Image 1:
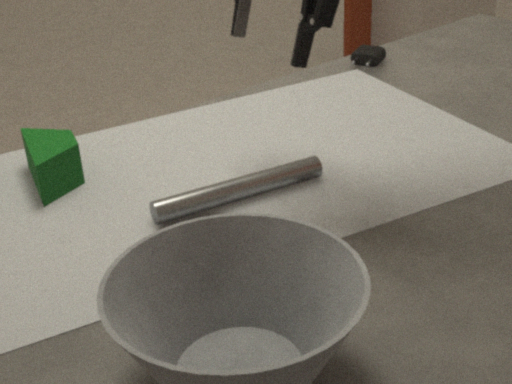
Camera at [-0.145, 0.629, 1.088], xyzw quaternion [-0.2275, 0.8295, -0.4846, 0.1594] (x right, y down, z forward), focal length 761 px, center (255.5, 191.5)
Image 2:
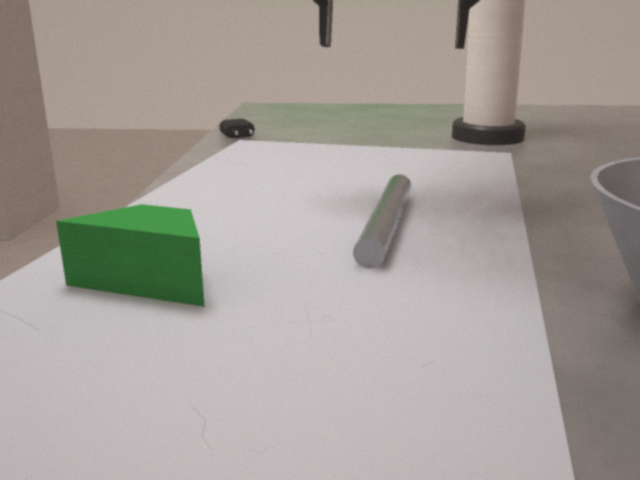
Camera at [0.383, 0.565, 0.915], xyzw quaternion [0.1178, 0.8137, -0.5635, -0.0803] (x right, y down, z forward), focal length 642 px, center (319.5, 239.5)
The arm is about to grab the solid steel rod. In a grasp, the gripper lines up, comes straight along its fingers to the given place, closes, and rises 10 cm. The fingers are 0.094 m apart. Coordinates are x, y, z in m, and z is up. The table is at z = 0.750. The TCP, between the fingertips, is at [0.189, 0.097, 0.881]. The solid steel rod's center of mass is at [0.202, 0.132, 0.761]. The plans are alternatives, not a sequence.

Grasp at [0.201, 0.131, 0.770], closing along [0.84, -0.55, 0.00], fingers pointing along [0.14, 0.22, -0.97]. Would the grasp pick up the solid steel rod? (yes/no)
no

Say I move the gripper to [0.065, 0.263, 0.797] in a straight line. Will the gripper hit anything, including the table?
Yes

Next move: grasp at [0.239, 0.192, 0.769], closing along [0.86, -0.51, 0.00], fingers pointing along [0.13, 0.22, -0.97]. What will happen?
It slips out of the fingers as they lift.

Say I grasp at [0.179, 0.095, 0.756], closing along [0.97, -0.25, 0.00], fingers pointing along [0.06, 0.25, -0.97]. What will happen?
It swings in the fingers, since they grip too far from its center of mass.

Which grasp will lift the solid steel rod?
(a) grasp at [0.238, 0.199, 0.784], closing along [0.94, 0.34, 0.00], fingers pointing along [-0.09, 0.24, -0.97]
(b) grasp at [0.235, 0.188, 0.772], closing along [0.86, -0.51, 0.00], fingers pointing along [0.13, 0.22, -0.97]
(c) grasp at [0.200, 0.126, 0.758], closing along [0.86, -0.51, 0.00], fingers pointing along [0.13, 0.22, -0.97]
(c)

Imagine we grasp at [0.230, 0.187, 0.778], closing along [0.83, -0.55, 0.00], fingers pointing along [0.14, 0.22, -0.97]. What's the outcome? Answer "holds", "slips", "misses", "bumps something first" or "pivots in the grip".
misses

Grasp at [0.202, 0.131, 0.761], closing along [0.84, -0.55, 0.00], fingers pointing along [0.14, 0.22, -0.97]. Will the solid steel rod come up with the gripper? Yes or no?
Yes

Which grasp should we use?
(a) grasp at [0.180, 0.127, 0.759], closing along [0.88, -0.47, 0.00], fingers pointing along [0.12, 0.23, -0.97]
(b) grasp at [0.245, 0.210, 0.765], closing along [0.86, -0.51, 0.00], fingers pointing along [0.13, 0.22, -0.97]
(a)

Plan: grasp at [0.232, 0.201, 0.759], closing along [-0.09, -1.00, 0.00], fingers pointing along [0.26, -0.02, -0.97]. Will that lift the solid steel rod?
No.
